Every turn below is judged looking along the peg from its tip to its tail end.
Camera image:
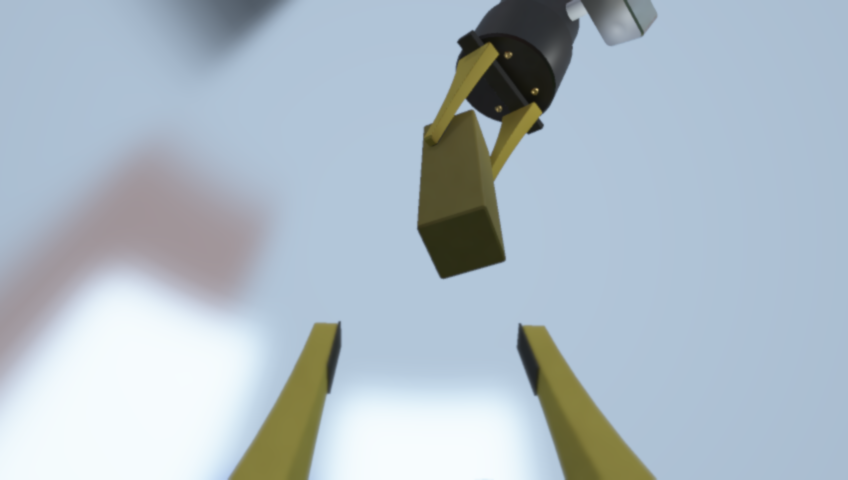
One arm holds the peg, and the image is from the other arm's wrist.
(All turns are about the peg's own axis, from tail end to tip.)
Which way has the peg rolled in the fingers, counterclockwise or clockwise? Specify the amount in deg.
Clockwise, 18.5°
